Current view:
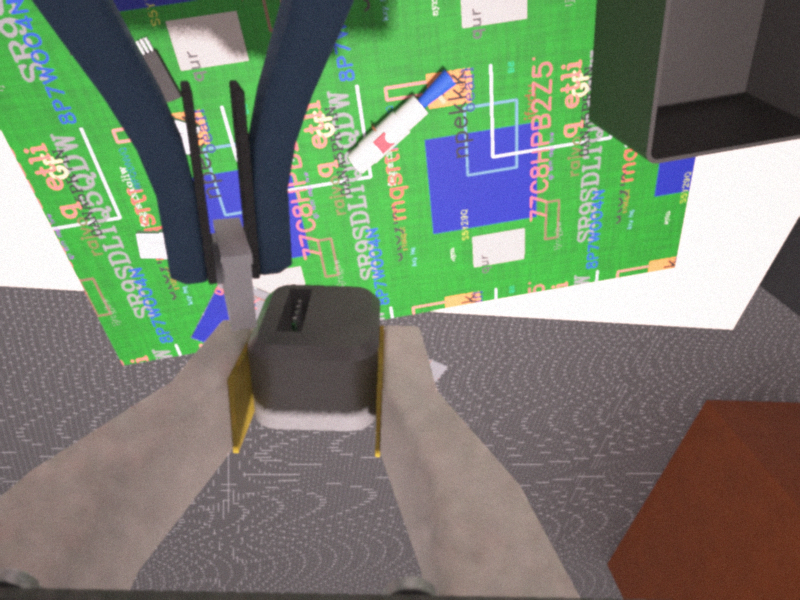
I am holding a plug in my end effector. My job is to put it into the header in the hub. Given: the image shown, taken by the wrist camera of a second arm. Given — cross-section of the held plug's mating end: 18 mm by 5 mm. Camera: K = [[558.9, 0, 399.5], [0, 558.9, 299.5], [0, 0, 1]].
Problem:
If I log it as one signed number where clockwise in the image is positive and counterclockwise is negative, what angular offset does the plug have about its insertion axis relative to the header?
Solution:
-20.1°
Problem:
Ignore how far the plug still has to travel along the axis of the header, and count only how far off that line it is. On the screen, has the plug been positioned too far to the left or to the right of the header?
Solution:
It has been positioned too far to the left.
